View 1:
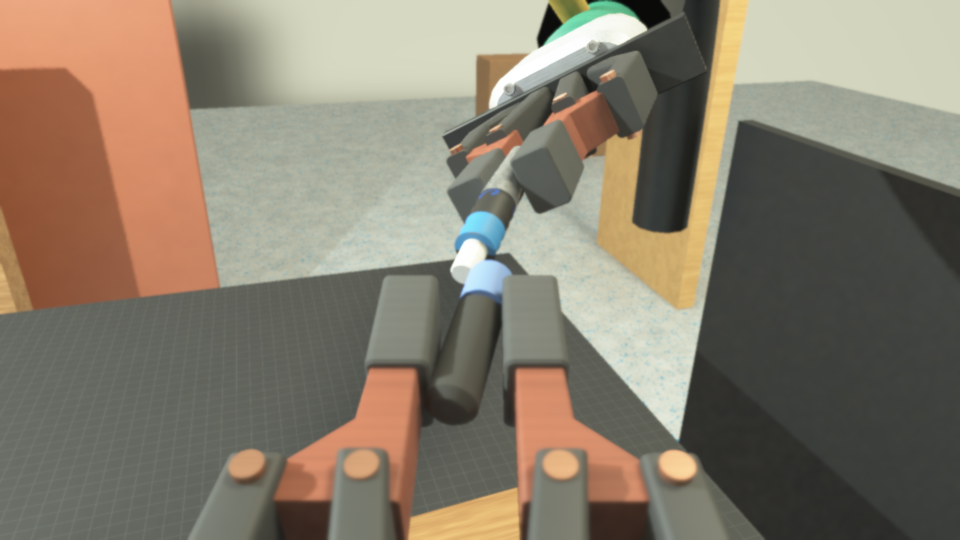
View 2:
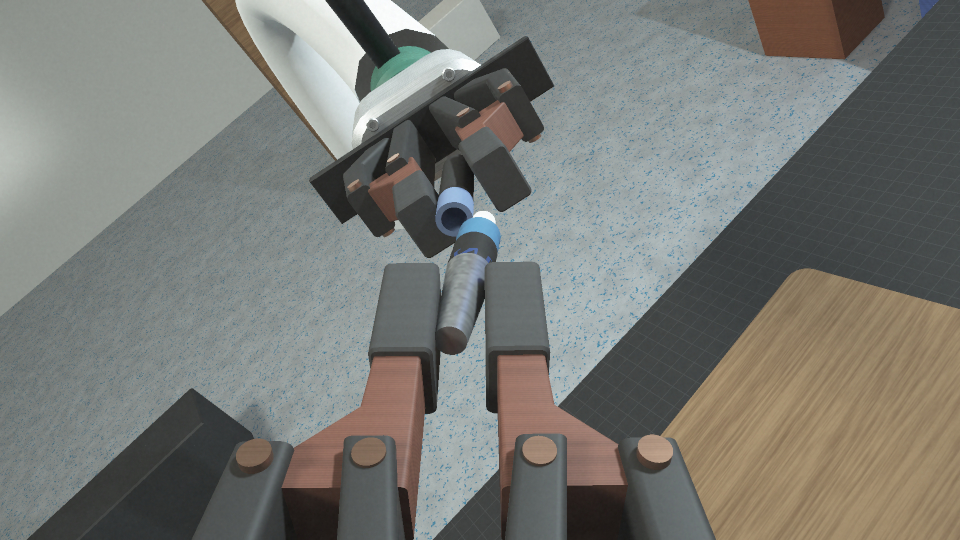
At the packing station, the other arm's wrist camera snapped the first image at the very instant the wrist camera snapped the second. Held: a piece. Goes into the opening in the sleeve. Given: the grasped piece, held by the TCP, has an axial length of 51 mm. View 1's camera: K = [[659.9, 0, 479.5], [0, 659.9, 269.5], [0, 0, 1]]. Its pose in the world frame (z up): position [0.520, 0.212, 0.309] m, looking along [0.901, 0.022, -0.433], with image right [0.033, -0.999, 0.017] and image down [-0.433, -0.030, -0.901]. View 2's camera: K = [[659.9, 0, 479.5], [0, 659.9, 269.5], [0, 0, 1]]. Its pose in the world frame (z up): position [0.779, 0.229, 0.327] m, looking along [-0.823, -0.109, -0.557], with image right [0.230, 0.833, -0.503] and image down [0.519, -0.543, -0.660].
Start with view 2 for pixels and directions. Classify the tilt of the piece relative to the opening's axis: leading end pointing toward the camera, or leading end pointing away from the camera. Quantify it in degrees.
Away, 0.9 degrees
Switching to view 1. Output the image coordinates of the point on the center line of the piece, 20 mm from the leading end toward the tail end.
(489, 220)
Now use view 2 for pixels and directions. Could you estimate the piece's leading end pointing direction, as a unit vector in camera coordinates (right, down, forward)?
[0.11, -0.46, 0.88]
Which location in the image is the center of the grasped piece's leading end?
(483, 221)
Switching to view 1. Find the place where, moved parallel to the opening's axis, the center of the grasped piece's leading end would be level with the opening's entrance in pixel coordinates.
(459, 285)
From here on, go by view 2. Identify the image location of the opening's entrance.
(454, 219)
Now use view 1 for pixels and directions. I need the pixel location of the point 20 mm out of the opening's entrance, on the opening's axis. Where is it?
(507, 227)
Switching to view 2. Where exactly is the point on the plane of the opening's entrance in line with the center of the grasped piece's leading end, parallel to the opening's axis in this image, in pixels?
(483, 214)
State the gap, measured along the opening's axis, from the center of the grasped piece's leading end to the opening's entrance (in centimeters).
0.4 cm
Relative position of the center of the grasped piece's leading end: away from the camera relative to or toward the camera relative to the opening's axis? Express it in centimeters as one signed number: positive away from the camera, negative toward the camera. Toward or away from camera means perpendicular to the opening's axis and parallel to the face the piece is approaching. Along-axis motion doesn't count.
-0.2
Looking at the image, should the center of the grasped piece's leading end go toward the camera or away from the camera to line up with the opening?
Away
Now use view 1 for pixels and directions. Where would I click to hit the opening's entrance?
(491, 278)
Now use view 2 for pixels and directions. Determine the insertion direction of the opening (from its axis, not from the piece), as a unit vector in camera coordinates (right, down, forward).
[0.00, -0.48, 0.88]
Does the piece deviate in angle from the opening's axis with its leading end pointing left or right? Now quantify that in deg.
Right, 6.6 degrees
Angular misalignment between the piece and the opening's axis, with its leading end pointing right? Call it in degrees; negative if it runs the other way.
6.6
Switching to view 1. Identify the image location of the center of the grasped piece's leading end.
(463, 274)
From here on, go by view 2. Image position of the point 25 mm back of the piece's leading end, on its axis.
(470, 269)
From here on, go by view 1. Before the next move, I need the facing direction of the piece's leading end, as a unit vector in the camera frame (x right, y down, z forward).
[-0.28, 0.62, -0.73]
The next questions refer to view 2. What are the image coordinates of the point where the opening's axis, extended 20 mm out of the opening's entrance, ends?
(451, 257)
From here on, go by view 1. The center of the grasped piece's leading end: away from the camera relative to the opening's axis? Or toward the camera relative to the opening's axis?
Away
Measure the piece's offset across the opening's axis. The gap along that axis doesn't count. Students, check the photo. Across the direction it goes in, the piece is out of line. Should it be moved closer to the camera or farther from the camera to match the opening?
Closer
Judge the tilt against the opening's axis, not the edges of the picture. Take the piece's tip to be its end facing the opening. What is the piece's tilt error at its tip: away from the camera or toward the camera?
The tip is off by 5.6° away from the camera.
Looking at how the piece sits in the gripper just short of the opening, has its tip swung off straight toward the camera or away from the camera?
Its tip has swung 5.6° away from the camera.
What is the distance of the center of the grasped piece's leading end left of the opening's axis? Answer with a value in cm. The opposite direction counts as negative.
0.6
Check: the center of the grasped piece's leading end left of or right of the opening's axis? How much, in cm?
Left, 0.6 cm
